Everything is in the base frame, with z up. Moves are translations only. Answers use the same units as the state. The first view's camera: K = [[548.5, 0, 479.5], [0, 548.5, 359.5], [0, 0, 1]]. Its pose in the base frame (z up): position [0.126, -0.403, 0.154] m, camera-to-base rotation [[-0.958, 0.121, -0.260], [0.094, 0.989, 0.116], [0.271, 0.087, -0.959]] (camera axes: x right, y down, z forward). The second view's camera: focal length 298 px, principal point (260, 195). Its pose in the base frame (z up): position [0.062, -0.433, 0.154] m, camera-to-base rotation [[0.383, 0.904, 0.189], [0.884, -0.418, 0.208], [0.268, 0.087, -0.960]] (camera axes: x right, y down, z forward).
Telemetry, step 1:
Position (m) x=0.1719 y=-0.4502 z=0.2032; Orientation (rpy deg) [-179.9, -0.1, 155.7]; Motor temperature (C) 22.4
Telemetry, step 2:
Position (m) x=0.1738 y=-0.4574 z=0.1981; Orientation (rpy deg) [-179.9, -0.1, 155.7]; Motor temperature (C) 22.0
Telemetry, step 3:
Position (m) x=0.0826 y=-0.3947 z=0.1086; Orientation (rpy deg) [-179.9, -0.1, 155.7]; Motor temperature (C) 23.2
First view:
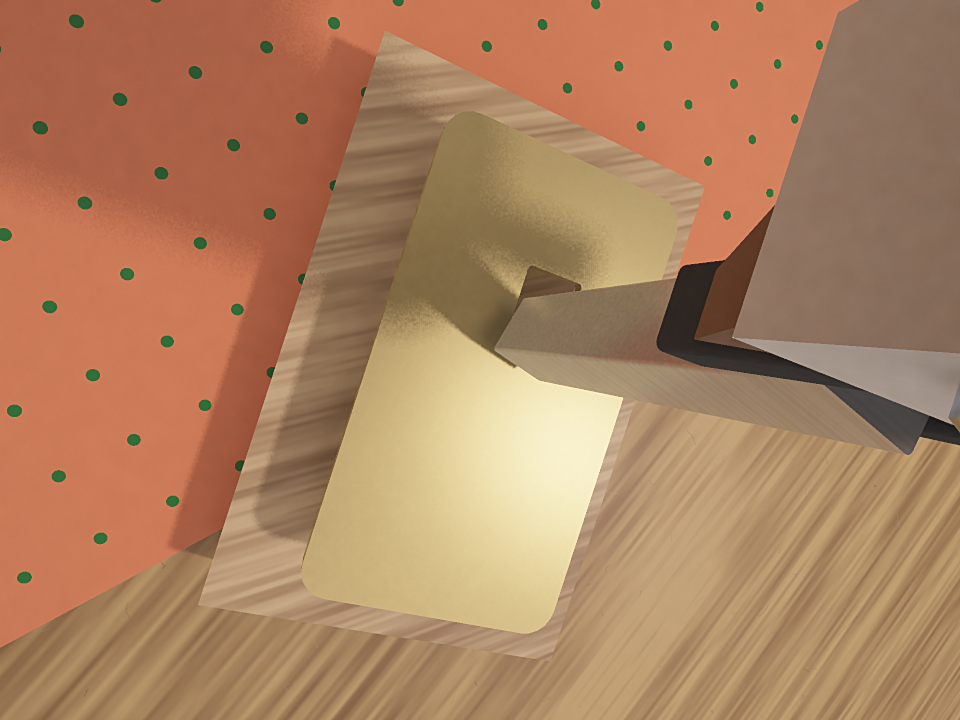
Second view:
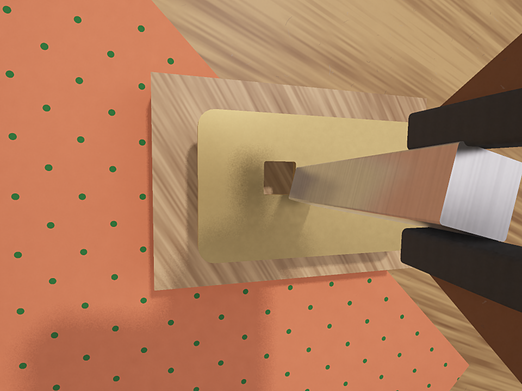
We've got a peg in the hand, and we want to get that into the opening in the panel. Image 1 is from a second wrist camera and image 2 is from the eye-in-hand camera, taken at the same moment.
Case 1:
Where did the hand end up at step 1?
x=0.1719 y=-0.4502 z=0.2032

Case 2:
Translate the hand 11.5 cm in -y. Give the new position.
x=0.0826 y=-0.5097 z=0.1086
